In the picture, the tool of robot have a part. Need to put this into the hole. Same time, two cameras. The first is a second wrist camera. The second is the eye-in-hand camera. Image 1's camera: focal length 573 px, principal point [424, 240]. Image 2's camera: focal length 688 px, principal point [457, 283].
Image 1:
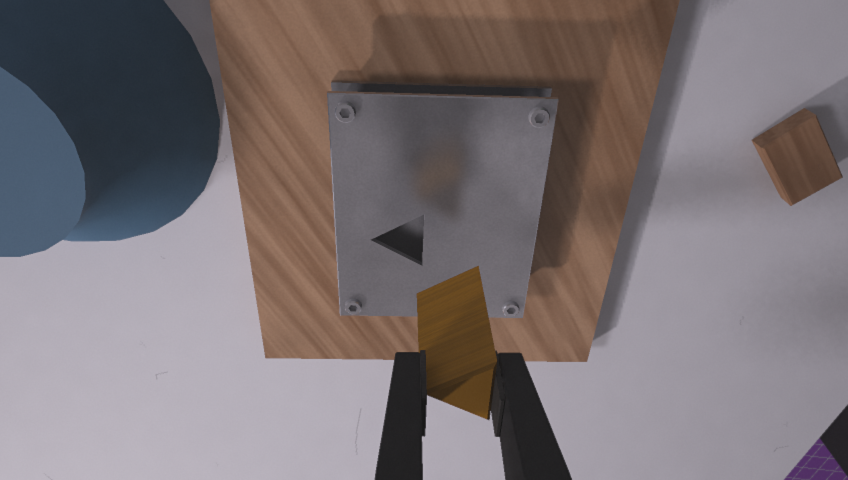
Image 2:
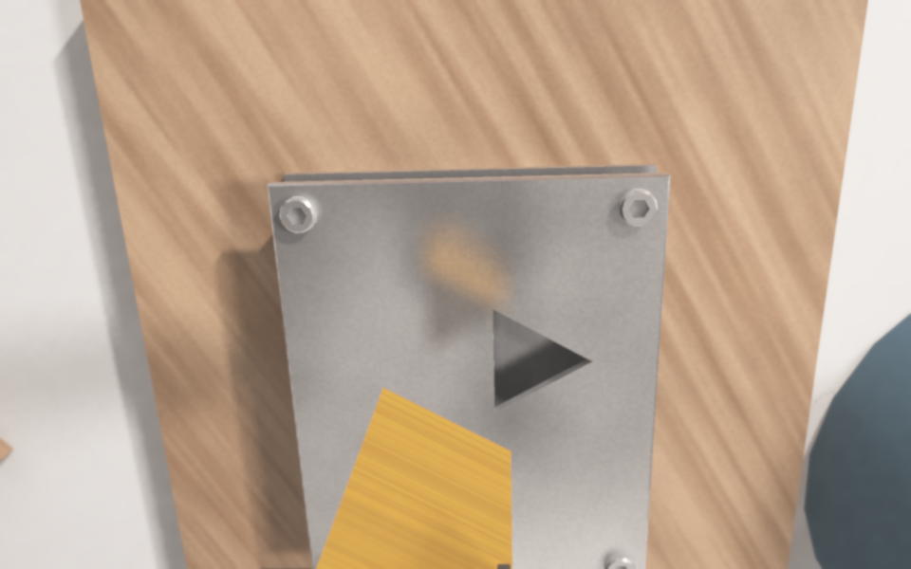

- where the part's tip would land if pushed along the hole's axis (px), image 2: [443, 364]
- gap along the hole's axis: 29.7 mm
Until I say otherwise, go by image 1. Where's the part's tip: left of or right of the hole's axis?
right
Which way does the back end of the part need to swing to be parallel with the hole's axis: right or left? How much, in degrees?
left, 1 degree
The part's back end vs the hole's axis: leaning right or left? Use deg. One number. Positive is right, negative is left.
1
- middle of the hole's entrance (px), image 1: [405, 240]
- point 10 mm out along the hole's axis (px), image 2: [528, 385]
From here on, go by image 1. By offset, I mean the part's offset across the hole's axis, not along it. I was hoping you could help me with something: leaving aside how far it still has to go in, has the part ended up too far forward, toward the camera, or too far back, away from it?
back
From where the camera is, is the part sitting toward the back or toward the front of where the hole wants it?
back
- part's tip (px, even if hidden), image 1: [455, 291]
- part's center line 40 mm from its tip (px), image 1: [468, 389]
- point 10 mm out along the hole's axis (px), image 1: [405, 256]
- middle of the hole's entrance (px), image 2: [526, 362]
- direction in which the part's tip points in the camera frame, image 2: [0.07, -0.31, 0.95]
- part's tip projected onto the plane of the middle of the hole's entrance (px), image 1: [450, 240]
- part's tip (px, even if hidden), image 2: [429, 447]
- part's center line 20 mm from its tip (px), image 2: [412, 535]
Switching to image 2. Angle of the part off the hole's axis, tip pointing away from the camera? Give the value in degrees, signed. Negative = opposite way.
0
